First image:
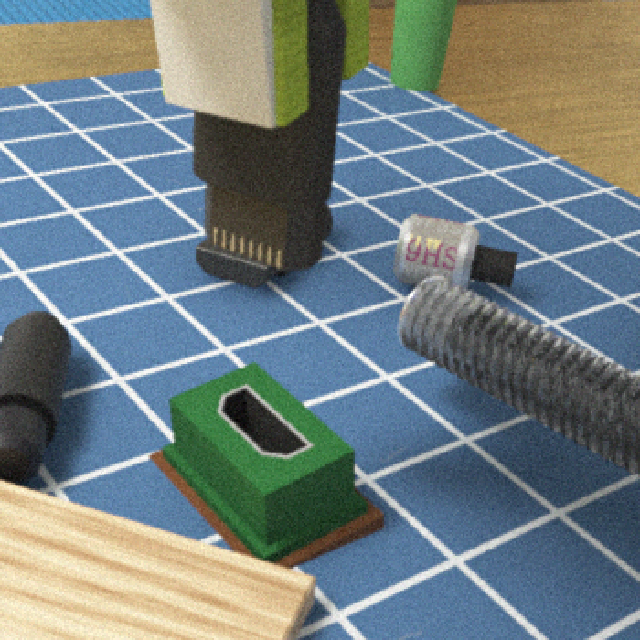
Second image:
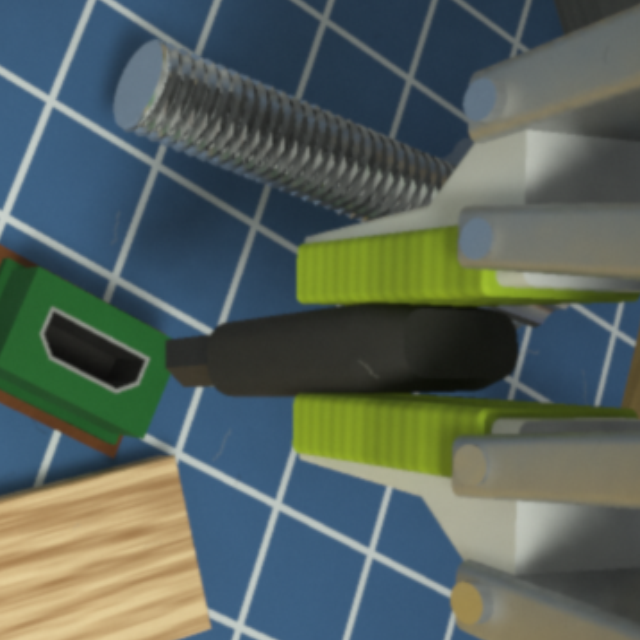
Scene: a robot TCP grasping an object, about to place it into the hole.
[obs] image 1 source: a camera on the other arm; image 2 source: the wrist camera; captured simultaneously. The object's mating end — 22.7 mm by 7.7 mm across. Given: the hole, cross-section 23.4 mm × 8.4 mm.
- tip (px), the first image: [257, 249]
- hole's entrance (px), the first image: [259, 423]
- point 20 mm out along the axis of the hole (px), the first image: [255, 345]
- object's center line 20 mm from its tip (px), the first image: [263, 149]
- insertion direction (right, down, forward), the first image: [0.00, 0.82, 0.57]
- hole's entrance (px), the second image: [92, 354]
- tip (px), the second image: [221, 364]
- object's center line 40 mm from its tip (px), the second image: [404, 348]
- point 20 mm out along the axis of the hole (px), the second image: [141, 356]
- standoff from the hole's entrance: 43.2 mm
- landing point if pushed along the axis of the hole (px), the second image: [102, 358]
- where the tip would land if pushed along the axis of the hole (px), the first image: [266, 429]

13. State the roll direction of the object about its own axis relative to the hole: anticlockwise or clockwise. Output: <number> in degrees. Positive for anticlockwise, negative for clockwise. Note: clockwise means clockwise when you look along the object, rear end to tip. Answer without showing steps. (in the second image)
24

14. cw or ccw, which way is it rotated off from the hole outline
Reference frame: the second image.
ccw

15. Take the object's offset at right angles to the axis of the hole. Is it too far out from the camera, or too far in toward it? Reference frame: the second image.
Too far out from the camera, 2.3 mm.

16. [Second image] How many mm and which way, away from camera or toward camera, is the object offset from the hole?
2.3 mm away from the camera.

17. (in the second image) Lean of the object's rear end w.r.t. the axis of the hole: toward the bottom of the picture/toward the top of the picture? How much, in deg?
up, 5°

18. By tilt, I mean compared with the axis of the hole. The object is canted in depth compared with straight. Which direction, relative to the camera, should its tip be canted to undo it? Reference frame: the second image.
Away from the camera

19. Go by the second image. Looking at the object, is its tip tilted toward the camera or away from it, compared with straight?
toward
